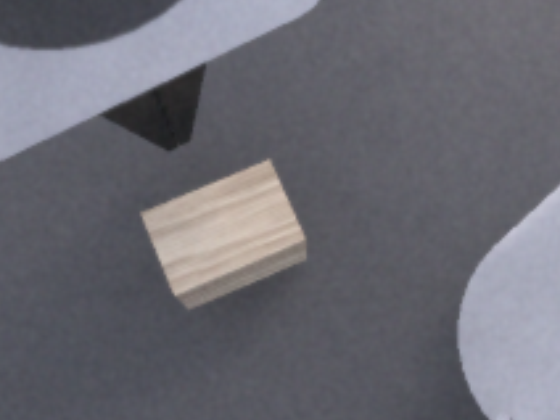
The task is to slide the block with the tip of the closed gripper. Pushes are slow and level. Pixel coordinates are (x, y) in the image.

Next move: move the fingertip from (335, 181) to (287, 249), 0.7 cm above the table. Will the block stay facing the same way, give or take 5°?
No
